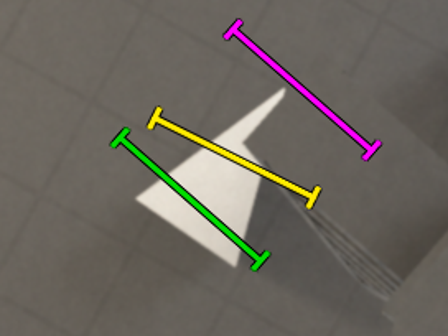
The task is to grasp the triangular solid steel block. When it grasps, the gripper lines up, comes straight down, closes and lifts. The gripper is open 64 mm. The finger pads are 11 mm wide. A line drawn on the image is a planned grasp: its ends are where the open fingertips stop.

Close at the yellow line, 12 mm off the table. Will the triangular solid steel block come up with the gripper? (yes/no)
yes
